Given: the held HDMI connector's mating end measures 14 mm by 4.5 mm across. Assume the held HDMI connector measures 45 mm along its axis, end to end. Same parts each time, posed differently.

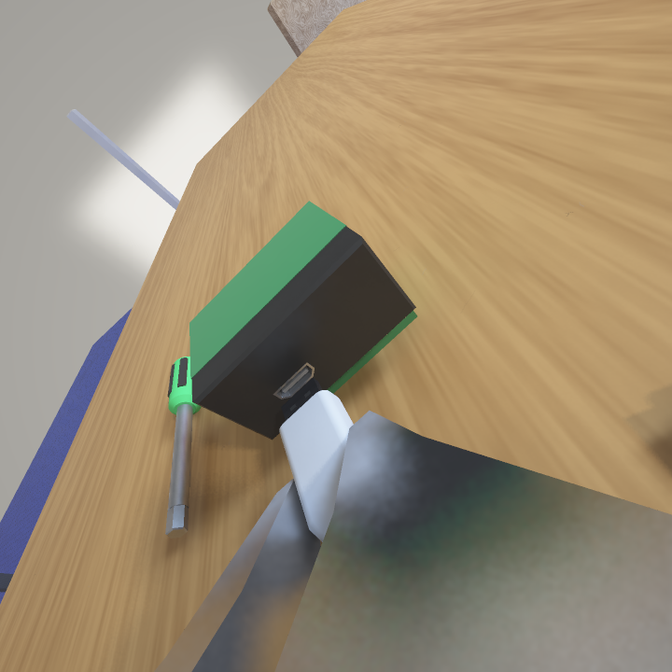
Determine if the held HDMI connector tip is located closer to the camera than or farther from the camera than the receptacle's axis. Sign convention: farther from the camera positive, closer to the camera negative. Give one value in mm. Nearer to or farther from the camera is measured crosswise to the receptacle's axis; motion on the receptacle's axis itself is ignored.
0.0

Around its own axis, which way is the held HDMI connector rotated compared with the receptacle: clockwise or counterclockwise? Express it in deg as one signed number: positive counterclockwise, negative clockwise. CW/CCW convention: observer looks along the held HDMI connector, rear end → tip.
0

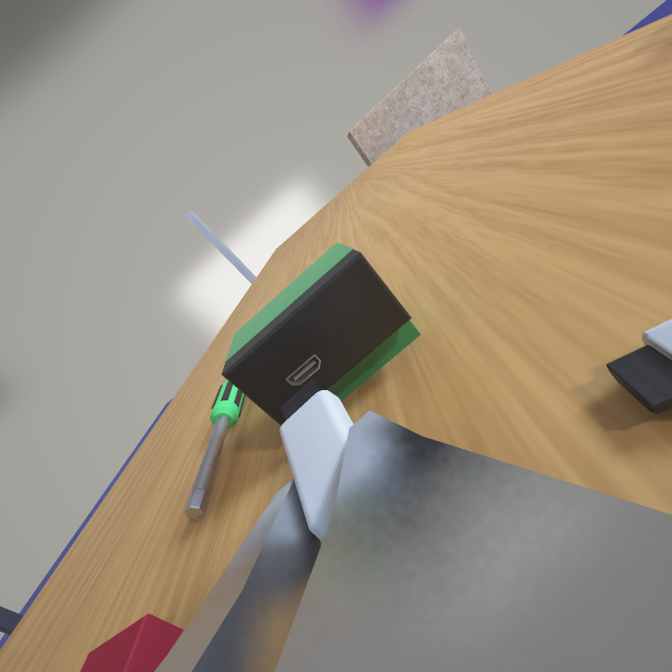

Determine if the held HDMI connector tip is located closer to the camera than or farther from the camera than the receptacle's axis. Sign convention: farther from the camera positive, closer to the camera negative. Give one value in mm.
-5.2

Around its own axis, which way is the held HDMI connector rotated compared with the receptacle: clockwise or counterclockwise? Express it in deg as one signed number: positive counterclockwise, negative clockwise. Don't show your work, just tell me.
+3

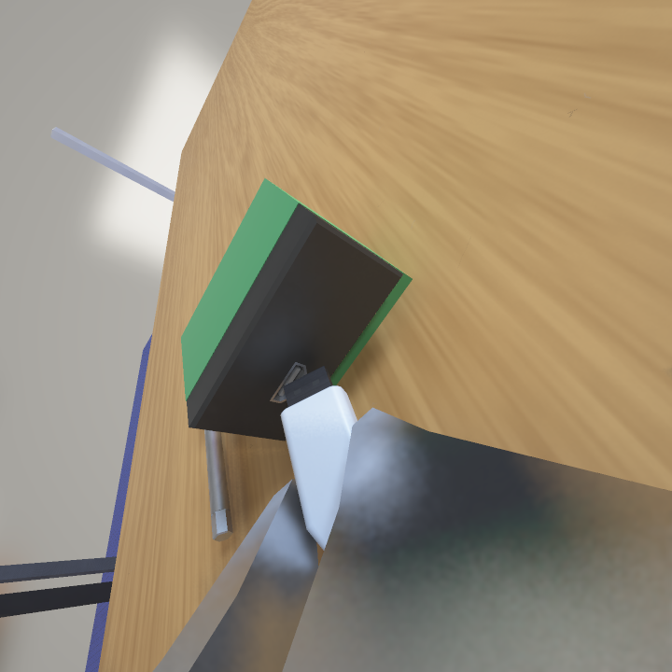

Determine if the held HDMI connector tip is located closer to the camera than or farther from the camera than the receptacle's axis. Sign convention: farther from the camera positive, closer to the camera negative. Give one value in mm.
-1.7

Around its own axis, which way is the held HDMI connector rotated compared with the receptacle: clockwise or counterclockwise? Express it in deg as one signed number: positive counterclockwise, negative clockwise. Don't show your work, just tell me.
-27

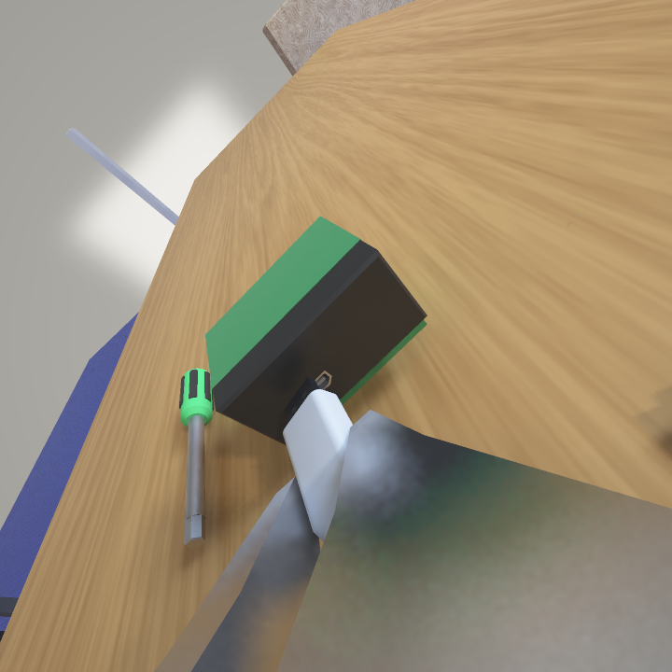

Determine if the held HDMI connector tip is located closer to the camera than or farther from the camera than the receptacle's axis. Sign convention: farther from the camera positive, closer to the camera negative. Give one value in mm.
-6.1

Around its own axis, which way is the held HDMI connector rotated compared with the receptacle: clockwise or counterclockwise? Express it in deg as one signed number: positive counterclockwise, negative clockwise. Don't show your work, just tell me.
+14

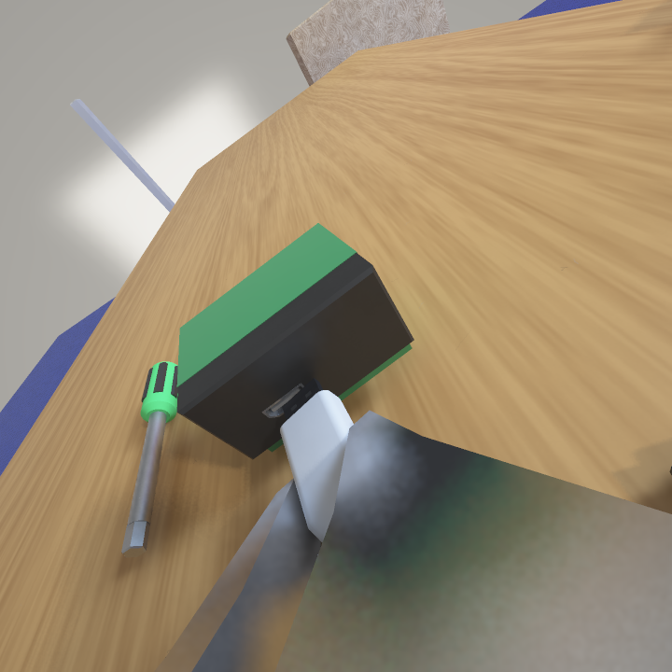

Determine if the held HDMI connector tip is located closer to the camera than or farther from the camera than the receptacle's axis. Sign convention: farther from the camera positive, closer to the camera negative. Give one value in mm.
-2.2

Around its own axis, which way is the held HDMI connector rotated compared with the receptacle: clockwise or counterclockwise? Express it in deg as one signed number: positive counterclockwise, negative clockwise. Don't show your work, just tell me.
+8

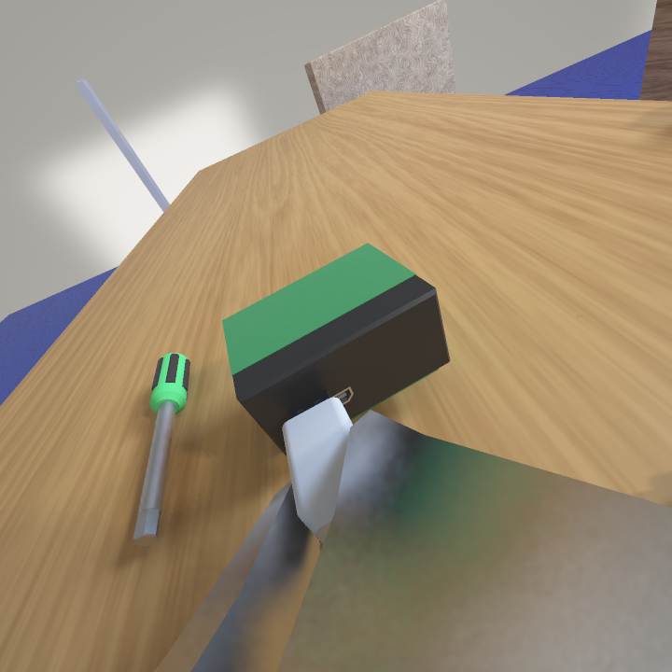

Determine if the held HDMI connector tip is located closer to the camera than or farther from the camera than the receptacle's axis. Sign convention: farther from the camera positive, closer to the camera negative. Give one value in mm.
-5.7

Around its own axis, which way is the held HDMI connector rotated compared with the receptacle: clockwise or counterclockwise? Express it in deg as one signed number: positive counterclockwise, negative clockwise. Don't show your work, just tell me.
0
